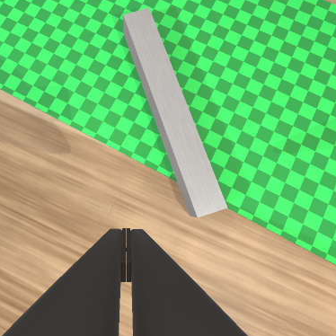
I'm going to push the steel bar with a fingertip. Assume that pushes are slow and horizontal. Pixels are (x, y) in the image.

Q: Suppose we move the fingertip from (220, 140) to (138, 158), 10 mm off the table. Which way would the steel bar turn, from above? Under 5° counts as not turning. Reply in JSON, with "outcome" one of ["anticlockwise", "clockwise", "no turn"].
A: {"outcome": "clockwise"}

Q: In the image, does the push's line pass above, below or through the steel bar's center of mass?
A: Below it

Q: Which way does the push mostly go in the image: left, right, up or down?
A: left
